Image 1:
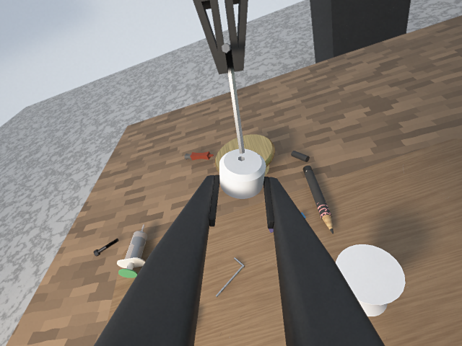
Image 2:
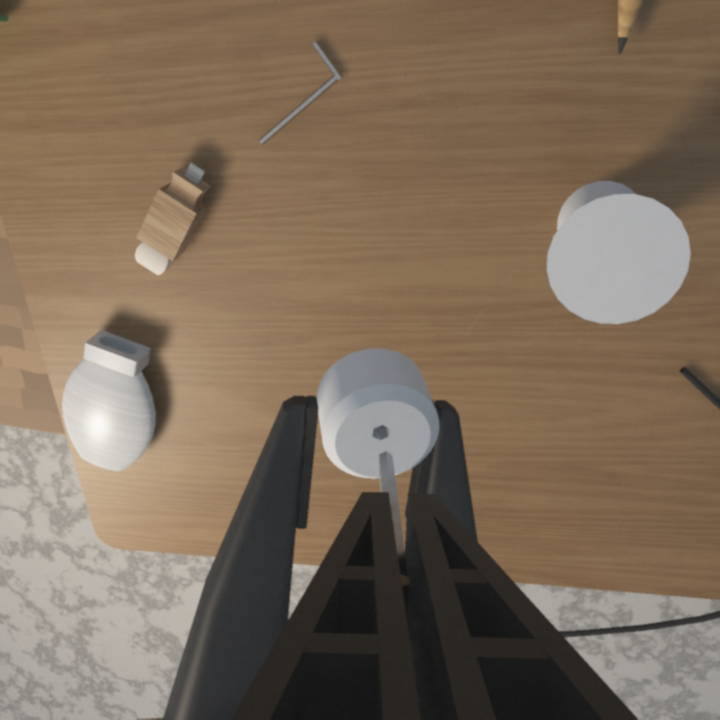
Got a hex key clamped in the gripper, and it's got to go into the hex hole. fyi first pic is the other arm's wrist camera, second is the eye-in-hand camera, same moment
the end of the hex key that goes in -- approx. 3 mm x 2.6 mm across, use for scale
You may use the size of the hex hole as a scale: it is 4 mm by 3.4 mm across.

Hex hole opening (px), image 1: (241, 158)
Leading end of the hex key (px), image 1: (242, 152)
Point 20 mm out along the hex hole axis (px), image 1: (243, 126)
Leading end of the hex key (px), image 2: (385, 457)
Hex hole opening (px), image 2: (381, 432)
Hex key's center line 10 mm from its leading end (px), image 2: (387, 478)
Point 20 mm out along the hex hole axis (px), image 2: (399, 501)
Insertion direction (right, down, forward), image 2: [-0.13, -0.53, 0.84]
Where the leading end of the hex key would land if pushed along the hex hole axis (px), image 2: (380, 439)
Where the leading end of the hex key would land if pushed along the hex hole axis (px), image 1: (241, 161)

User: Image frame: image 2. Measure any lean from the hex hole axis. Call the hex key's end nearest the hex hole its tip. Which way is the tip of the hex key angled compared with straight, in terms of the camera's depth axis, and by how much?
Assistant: Away from the camera, 20°

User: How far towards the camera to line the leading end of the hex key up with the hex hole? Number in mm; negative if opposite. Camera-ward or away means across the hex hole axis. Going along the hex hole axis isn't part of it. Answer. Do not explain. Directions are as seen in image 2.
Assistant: 1.8

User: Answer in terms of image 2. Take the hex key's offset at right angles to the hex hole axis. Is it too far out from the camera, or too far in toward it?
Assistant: Too far out from the camera, 1.8 mm.

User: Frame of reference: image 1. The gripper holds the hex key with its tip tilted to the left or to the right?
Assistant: The tip is tilted to the right.

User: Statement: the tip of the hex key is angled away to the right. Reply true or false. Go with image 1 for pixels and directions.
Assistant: true
